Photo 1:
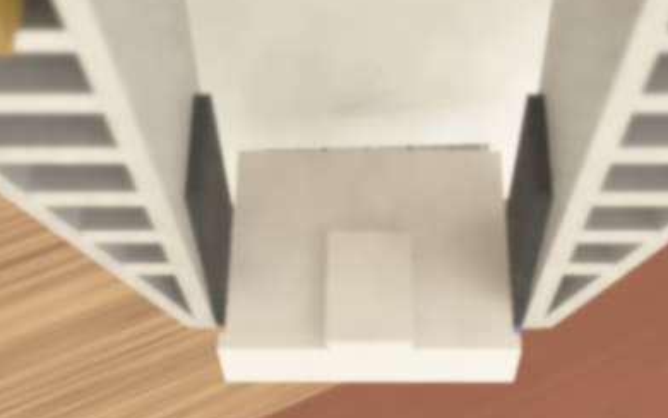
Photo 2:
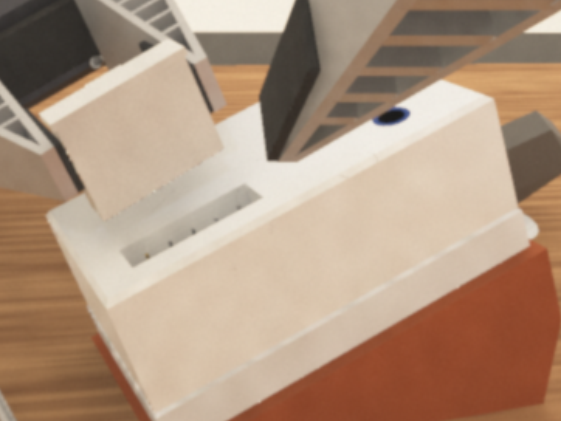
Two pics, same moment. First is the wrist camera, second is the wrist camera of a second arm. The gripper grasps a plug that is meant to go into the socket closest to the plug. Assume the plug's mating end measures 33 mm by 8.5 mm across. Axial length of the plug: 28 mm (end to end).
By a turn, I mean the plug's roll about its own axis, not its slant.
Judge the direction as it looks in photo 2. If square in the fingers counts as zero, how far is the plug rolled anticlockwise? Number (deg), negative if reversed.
0.0
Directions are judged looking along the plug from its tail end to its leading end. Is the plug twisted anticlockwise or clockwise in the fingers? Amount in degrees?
0.0°
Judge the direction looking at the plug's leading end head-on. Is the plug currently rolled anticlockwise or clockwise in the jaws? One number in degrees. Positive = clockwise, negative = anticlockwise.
0.0
